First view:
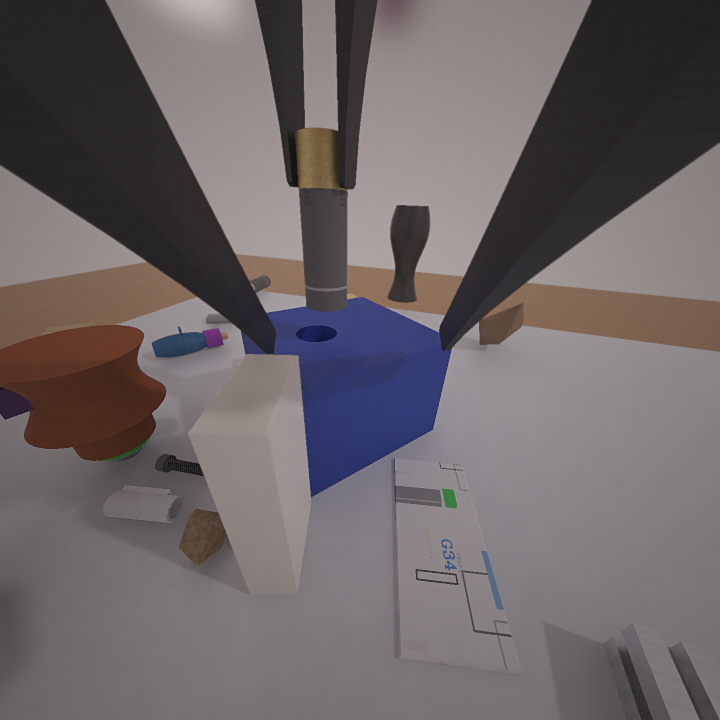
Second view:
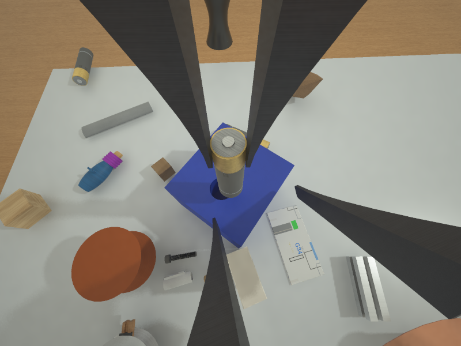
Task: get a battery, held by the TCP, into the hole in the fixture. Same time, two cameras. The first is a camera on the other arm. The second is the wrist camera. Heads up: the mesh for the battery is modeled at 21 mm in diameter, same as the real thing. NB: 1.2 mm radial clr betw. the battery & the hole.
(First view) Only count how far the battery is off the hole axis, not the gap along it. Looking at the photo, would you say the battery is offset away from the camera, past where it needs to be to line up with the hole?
No
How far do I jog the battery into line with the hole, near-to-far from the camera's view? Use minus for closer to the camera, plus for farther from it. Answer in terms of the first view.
+8.2 mm
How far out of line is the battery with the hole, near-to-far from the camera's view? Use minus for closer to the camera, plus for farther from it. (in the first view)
-8.2 mm
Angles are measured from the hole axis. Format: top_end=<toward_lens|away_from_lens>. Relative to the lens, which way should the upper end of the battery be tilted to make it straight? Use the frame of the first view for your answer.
top_end=toward_lens
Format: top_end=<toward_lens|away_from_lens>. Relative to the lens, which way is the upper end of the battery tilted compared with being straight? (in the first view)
top_end=away_from_lens
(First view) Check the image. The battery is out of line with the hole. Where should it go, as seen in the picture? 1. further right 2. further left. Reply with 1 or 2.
2
